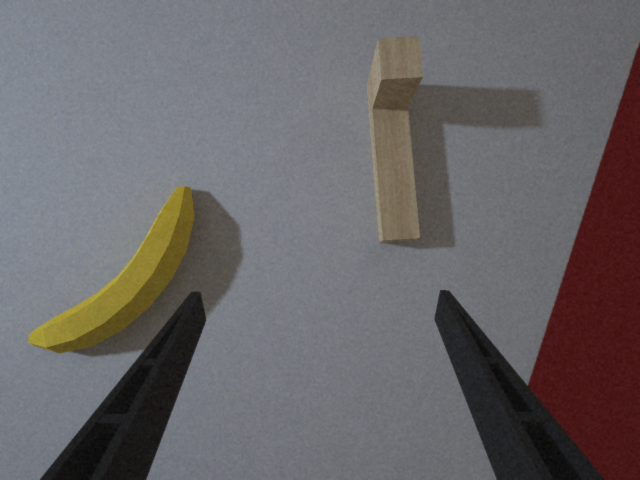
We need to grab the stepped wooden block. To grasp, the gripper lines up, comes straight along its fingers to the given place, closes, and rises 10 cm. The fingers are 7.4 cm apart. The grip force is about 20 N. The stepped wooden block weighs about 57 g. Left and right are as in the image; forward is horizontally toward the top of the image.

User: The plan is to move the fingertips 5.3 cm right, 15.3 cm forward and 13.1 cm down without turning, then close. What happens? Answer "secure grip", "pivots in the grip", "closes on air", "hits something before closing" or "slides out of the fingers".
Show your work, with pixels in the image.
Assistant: Open fingertips: (341, 79) and (442, 79)
Their height above the table: 3.3 cm
Way in: clear.
The fingers overlap it by 2.8 cm from their tips.
Width at the pads: 2.8 cm
Once gripped, the pads press on it head-on.
Weight: about 57 g
Center of mass: (392, 131)
The pads can hold that.
Answer: secure grip

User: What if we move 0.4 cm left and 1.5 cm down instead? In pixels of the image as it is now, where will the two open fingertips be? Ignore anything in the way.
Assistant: (204, 302) and (410, 301)

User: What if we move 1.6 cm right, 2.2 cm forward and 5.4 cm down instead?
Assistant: (277, 251) and (432, 250)

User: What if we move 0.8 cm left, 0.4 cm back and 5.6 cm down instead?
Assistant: (225, 305) and (381, 304)

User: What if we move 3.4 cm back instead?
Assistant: (199, 417) and (440, 415)
